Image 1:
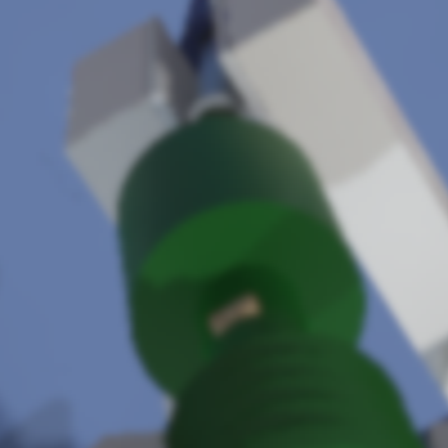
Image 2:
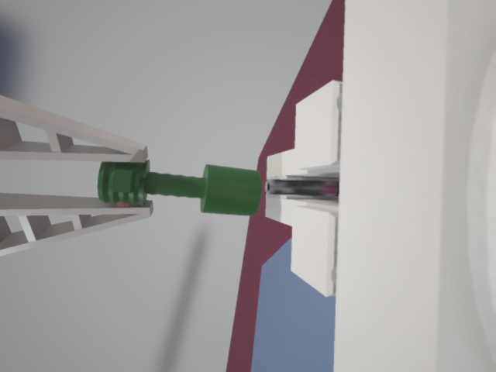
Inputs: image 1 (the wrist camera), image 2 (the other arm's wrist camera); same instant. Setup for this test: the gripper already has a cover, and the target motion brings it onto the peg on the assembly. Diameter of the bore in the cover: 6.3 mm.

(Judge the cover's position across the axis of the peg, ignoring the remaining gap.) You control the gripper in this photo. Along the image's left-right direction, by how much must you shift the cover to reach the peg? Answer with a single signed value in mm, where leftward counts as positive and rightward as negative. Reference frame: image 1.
+0.9 mm
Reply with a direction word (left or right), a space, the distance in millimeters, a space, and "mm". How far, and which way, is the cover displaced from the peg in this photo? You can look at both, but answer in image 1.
right 0.9 mm
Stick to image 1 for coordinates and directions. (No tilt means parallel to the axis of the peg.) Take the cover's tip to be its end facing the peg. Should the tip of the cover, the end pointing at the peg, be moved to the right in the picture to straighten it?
Yes
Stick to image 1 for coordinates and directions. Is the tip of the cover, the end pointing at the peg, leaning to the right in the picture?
No
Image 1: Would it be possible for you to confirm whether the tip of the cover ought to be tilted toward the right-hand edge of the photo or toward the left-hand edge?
It ought to be tilted toward the right-hand edge.
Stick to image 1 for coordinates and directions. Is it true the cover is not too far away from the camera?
No
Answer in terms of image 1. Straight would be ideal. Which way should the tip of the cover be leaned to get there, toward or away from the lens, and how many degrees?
Away from the lens, 5°
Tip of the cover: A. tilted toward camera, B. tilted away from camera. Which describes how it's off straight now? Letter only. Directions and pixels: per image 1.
A
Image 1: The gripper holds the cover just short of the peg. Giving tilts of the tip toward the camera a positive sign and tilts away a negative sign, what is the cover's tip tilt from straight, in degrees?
+5°
